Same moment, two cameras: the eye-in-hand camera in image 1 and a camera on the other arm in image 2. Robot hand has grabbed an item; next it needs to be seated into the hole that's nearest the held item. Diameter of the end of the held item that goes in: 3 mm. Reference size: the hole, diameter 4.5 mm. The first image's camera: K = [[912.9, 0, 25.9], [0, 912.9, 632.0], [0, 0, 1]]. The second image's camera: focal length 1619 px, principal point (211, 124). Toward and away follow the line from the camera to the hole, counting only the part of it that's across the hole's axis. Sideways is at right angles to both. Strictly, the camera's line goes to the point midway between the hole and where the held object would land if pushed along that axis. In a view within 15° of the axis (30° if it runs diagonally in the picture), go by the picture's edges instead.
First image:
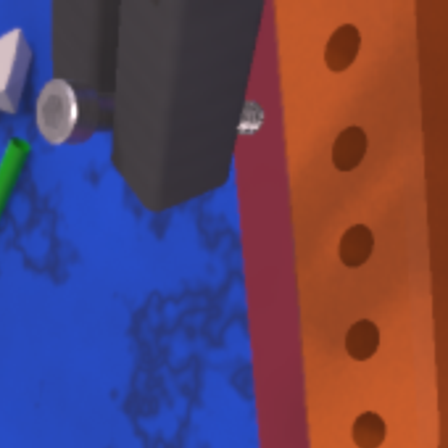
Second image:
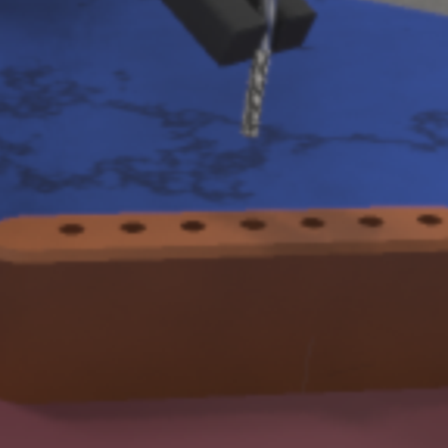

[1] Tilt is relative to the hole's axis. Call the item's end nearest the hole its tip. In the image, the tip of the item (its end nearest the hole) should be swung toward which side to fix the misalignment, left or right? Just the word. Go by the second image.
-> right

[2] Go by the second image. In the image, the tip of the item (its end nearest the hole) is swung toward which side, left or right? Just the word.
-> left

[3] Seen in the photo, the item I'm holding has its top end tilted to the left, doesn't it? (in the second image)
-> No

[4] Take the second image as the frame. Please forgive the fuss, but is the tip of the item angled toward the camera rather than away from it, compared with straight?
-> Yes

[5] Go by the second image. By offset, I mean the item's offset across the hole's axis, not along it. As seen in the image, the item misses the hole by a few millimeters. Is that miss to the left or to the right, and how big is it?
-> To the left, 1.3 mm

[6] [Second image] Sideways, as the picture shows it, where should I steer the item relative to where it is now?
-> Further right
